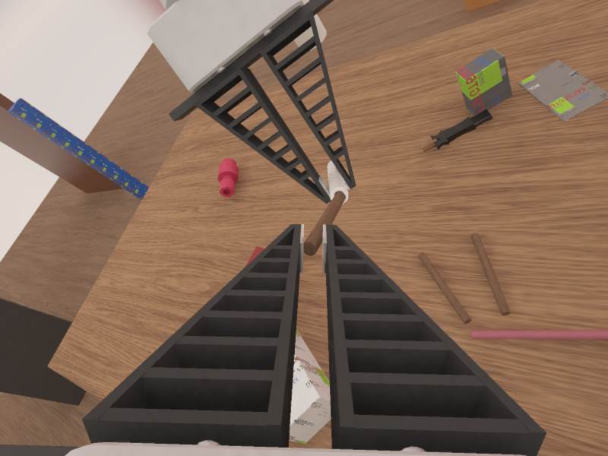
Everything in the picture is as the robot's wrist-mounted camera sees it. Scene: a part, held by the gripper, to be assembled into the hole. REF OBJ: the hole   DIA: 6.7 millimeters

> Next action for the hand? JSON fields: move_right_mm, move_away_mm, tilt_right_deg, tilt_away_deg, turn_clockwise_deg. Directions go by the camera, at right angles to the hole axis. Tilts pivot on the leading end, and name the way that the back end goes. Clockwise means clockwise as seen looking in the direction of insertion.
{"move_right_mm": -0.5, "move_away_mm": 8.6, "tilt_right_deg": 13, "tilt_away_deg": 5, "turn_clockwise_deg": 0}
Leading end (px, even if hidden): (340, 196)
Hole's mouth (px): (339, 196)
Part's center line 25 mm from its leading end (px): (331, 211)
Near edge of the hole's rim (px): (338, 191)
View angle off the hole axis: 21°
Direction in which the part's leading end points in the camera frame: [0.27, -0.38, 0.88]
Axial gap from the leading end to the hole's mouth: 23.4 mm
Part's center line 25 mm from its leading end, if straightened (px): (343, 214)
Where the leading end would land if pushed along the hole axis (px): (338, 183)
